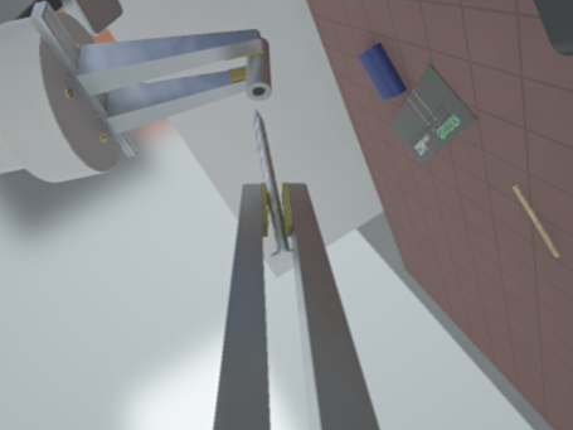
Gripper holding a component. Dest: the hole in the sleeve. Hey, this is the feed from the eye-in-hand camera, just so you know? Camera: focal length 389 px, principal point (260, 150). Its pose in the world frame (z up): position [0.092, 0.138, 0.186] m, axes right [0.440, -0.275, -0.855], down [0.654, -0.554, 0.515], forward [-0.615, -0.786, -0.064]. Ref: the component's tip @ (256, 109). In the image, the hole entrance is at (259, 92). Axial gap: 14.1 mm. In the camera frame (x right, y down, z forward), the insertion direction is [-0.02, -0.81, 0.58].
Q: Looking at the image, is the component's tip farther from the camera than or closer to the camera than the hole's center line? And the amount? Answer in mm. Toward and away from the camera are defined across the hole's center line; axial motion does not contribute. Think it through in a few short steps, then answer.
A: Tip at (256, 109), hole at (259, 92)
Gap along the axis ≈ 14.1 mm
Pushed straight in, it lands at (255, 87)
Its miss has a component of 4.7 px closer to the camera
Scale that way ≈ 1.48 px/mm
Offset = 4.7 / 1.48 = 3.2 mm
=> closer, 3.2 mm
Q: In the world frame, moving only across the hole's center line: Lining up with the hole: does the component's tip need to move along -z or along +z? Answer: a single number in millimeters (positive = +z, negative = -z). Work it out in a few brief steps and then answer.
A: Move right ≈ 1.7 mm, along [0.42, -0.26, -0.87]
Move farther from the camera ≈ 3.2 mm, along [-0.11, -0.96, 0.24]
z: 1.7 × -0.87 + 3.2 × 0.24 = -0.7 mm
=> -0.7
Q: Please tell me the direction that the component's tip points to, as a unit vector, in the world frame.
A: [-0.94, 0.05, -0.32]
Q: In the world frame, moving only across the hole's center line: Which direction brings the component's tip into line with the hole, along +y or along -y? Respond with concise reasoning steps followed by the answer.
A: Move right ≈ 1.7 mm, along [0.42, -0.26, -0.87]
Move farther from the camera ≈ 3.2 mm, along [-0.11, -0.96, 0.24]
y: 1.7 × -0.26 + 3.2 × -0.96 = -3.5 mm
=> -y
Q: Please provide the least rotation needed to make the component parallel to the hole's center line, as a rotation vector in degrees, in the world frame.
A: [-1, -7, 2]
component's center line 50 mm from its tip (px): (275, 208)
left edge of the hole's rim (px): (252, 92)
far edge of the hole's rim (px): (259, 96)
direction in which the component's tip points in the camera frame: [-0.15, -0.81, 0.57]
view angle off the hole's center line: 46 degrees
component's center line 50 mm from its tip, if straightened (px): (258, 208)
